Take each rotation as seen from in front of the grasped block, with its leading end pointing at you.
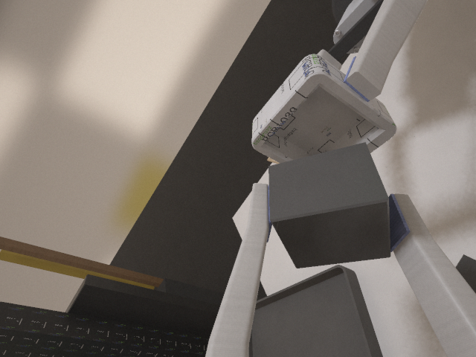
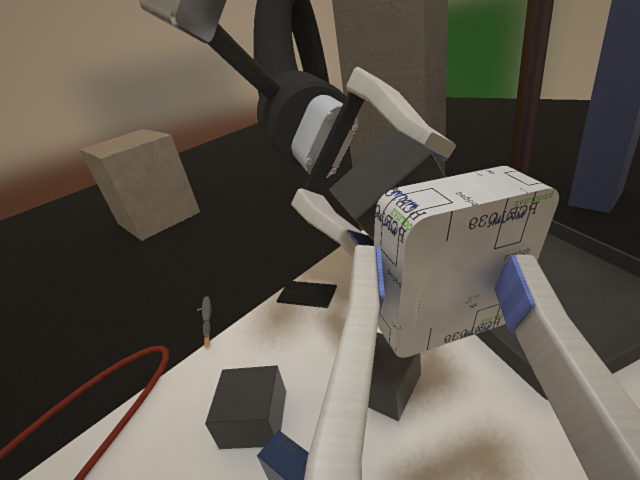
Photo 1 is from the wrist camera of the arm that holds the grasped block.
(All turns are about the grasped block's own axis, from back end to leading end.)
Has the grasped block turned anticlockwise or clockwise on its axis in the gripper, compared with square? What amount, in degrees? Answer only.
Clockwise, 25°
